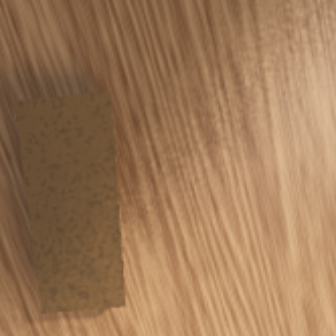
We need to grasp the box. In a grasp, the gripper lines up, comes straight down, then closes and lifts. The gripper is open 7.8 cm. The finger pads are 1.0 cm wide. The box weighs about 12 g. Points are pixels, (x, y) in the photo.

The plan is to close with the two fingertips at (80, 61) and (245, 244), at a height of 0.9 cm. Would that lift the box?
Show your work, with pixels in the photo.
Way in: clear.
The fingers overlap it by 2.0 cm from their tips.
They only catch its edge, so the first finger pushes it aside.
Answer: No.
